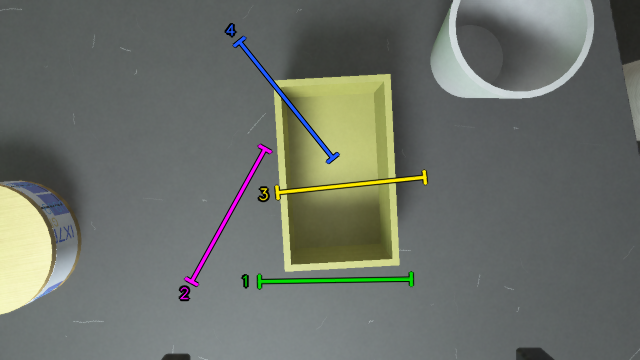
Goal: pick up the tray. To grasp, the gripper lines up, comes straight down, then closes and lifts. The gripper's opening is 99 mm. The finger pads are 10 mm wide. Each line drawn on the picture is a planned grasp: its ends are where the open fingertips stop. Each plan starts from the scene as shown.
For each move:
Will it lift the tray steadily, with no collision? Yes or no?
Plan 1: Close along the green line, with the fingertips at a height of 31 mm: No
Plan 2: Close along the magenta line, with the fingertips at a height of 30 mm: No
